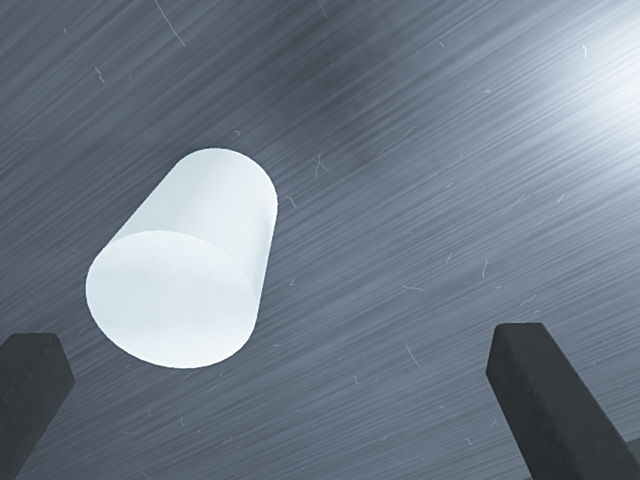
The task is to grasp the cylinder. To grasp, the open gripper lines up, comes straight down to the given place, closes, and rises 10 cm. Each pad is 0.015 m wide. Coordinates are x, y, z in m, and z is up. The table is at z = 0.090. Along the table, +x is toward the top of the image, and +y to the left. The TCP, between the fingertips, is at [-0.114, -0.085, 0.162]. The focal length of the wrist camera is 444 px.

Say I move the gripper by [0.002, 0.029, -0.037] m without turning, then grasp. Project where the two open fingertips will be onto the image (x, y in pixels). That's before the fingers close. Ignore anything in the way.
[29, 260] and [343, 253]

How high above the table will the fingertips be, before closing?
0.035 m

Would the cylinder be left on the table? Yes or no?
No
